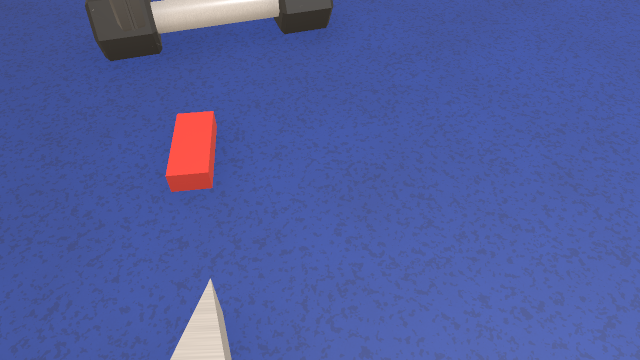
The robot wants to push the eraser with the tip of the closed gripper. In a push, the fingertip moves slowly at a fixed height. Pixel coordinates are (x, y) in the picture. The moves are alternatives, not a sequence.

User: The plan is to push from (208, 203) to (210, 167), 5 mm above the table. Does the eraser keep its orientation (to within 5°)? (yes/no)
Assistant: no

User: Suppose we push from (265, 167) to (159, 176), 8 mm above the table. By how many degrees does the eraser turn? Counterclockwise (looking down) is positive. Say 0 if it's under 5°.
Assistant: -48

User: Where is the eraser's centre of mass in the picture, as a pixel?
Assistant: (193, 148)

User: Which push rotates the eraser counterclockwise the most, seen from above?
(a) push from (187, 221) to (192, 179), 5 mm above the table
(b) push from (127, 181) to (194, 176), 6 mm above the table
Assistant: (b)

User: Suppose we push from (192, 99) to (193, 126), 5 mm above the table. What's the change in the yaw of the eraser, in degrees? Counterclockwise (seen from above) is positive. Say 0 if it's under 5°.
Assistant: 0

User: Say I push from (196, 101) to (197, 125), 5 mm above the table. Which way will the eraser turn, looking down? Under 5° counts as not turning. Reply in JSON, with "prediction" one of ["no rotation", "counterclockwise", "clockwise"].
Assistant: {"prediction": "no rotation"}

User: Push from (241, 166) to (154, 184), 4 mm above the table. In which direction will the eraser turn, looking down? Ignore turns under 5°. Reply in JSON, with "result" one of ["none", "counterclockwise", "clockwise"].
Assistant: {"result": "clockwise"}

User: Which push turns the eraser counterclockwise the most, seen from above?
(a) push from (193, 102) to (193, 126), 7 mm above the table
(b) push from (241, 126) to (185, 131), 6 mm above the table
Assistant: (b)

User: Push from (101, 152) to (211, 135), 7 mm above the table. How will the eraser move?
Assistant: It slides, and turns clockwise by about 45° (seen from above).

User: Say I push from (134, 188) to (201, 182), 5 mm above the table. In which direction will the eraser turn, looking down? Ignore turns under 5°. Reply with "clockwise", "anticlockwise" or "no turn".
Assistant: anticlockwise

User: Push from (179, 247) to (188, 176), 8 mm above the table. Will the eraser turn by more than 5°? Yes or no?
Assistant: No

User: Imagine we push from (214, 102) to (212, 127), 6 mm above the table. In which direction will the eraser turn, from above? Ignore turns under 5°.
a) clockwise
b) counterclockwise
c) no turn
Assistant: a

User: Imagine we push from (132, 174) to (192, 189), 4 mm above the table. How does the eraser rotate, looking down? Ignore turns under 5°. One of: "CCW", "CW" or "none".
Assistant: CCW

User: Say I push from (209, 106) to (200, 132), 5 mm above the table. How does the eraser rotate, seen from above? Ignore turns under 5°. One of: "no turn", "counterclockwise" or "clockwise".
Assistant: no turn

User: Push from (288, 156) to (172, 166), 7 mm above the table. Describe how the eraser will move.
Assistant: It slides, and turns clockwise by about 45° (seen from above).

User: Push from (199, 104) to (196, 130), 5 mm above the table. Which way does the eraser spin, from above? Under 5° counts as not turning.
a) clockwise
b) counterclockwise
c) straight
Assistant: c

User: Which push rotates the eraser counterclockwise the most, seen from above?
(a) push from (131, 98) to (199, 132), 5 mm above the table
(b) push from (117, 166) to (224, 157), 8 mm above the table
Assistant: (b)
